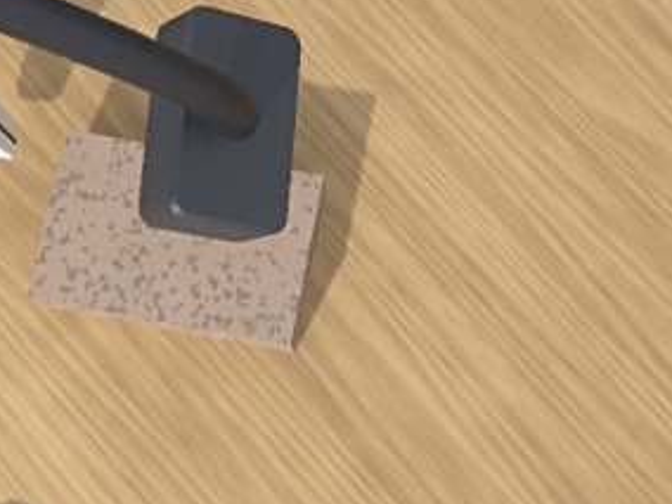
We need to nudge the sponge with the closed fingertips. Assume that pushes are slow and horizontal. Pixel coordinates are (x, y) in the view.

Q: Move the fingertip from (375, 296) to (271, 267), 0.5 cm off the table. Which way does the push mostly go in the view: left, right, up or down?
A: left

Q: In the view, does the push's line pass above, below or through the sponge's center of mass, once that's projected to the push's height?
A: Through it

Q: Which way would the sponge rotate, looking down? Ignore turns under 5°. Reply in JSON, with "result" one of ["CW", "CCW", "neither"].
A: {"result": "neither"}
